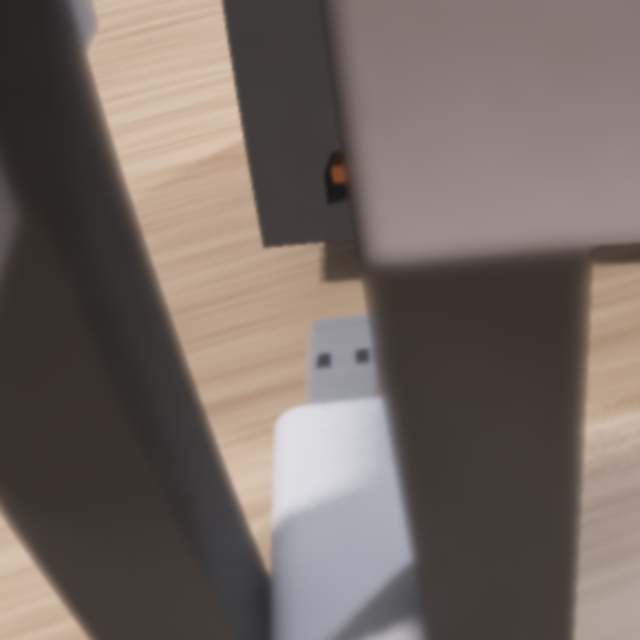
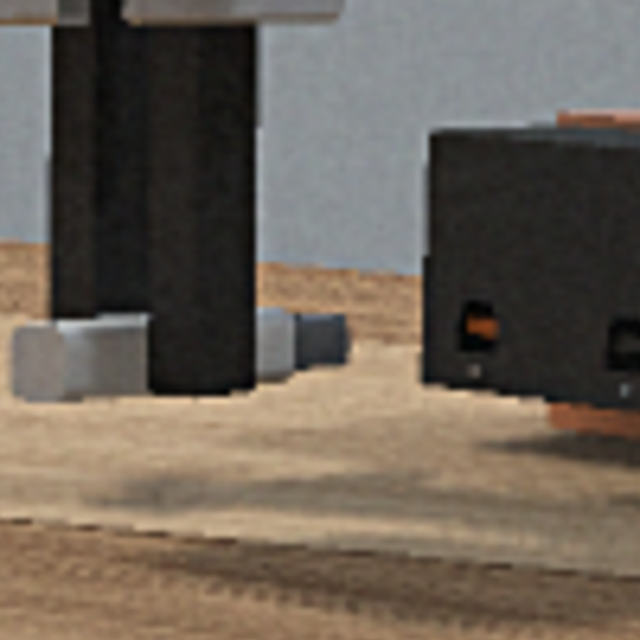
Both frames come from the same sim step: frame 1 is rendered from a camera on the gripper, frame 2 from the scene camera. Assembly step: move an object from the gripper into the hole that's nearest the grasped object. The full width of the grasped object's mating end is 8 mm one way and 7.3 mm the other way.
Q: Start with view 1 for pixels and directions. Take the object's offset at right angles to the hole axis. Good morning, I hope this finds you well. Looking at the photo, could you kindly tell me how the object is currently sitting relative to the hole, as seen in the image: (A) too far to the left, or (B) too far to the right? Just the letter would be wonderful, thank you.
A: A
